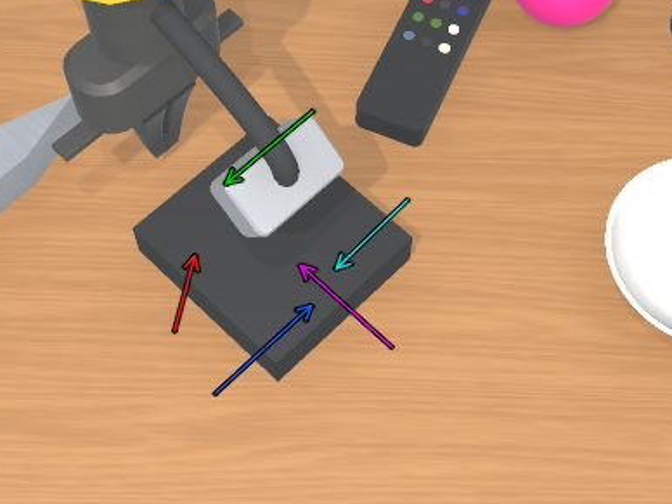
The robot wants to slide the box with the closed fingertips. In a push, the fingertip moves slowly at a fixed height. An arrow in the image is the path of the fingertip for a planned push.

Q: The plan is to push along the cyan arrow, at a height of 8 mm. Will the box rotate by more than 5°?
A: Yes
